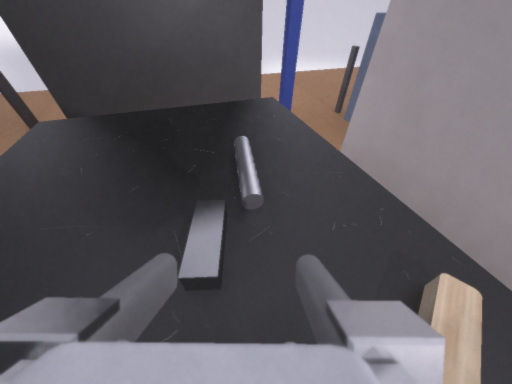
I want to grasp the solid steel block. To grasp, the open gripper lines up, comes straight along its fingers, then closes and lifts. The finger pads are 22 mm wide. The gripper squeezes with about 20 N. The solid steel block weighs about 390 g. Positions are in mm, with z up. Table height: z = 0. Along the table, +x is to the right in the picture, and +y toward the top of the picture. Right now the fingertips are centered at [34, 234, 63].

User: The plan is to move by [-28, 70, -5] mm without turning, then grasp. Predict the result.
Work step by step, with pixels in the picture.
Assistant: Open fingertips: [169, 190] and [246, 190]
Their height above the table: 58 mm
Way in: clear.
Between the pads: nothing. They close 35 mm to the side of it.
Answer: The fingers miss it, and close on air.
